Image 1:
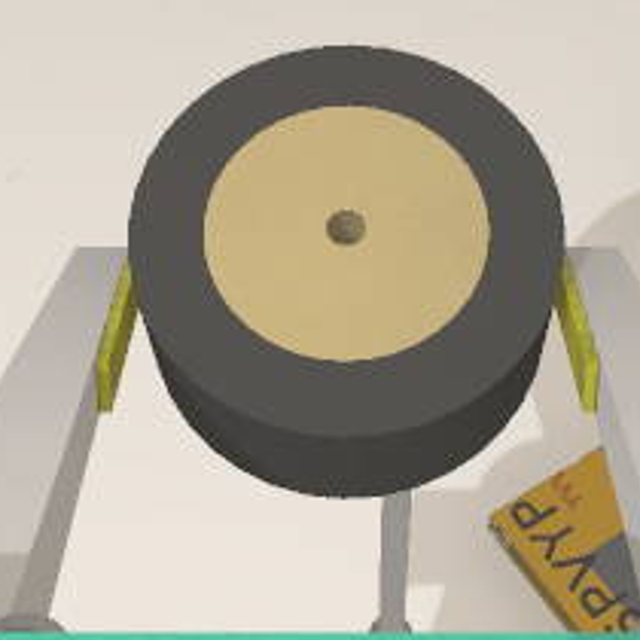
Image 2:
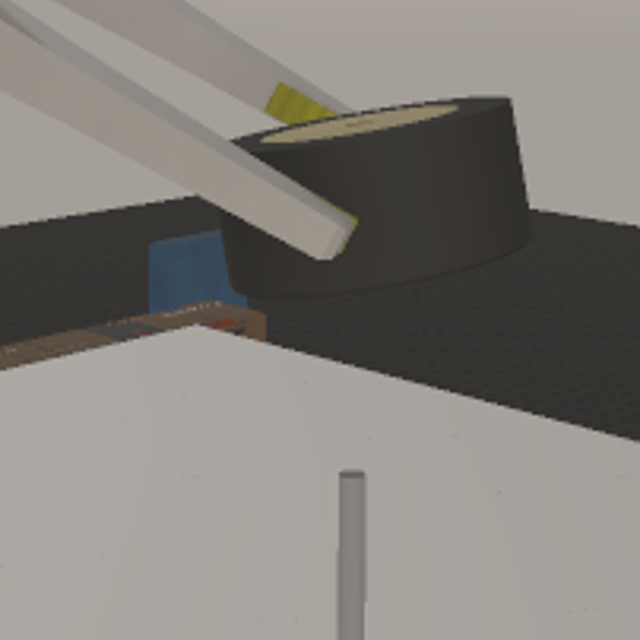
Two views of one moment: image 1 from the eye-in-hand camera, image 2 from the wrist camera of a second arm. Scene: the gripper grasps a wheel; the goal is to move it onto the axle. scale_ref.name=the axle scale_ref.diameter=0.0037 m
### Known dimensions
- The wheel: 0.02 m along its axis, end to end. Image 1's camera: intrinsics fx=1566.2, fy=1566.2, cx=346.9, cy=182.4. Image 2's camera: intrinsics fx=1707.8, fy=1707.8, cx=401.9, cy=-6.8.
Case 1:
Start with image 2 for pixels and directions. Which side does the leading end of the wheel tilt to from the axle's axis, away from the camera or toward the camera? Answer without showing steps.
toward
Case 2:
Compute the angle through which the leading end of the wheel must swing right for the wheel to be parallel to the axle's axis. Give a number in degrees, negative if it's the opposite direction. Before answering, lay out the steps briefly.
Leading end at (382, 262)
10 mm back along its center line: (370, 191)
If it were straight, that would be at (383, 191)
The difference has a component of 12.5 px left
At about 7.22 px/mm, that's 12.5 / 7.22 = 1.7 mm
Its top leans asin(1.7 / 10) = 10° that way, so its leading end points right
=> -10
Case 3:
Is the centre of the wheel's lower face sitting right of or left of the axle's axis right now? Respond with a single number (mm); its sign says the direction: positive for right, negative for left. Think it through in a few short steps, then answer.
Leading end at (382, 262), axle at (352, 474)
Gap along the axis ≈ 28.1 mm
Pushed straight on, it lands at (381, 461)
Its miss has a component of 28.9 px right
Scale that way ≈ 7.24 px/mm
Offset = 28.9 / 7.24 = 4.0 mm
=> 4.0
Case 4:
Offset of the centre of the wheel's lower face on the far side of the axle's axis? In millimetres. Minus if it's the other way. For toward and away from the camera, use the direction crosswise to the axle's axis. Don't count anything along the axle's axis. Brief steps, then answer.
Image 2: leading end at (382, 262), axle at (352, 474)
Image 1: leading end at (348, 309), axle at (398, 459)
Let g be the gap along the axis, d the offset away from image 2's camera, and s the offset to the right in image 2
s ≈ 4.0 mm
In image 2 it looks 28.3 mm out along the axis: 0.95 g + 0.33 d = 28.3
In image 1 it looks -6.1 mm across the axis (right is positive): -0.96 d - 0.28 s = -6.1
Solving: g = 28.0 mm, d = 5.2 mm
=> 5.2
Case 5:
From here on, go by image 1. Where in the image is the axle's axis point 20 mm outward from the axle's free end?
(402, 371)
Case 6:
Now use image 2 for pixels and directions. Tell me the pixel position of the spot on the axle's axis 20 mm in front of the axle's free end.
(353, 330)
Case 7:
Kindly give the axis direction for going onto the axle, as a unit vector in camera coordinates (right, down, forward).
[-0.01, 1.00, 0.06]
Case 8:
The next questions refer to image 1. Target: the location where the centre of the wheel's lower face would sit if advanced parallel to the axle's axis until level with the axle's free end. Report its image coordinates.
(349, 439)
